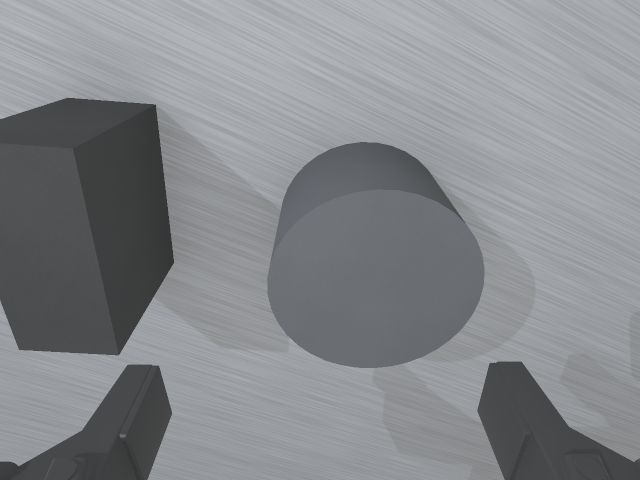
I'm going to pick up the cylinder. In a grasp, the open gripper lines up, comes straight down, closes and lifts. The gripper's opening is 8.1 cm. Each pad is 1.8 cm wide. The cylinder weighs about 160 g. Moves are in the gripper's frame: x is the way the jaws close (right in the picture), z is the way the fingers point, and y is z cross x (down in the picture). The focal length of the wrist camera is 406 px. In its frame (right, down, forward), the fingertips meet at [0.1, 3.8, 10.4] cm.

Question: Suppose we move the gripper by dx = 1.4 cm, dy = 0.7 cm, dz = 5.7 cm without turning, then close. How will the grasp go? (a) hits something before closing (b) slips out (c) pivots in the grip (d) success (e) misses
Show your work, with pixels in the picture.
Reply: Open fingertips: [255, 284] and [464, 282]
Their height above the table: 2.5 cm
Way in: clear.
The fingers overlap it by 2.4 cm from their tips.
Width at the pads: 6.7 cm
Once gripped, the pads press on it about 10° from head-on.
Weight: about 160 g
Center of mass: [367, 251], 1.4 cm horizontally from the middle of where it's gripped
The pads can hold that.
Answer: d

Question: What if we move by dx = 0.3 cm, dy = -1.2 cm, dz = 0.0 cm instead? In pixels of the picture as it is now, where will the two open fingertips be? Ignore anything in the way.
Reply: [169, 354] and [504, 351]

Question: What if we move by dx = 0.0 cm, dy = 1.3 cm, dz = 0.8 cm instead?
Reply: [184, 397] and [464, 395]

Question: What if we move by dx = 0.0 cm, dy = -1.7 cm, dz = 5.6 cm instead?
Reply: [209, 230] and [436, 228]

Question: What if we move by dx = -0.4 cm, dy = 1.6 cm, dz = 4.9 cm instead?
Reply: [206, 316] and [419, 314]
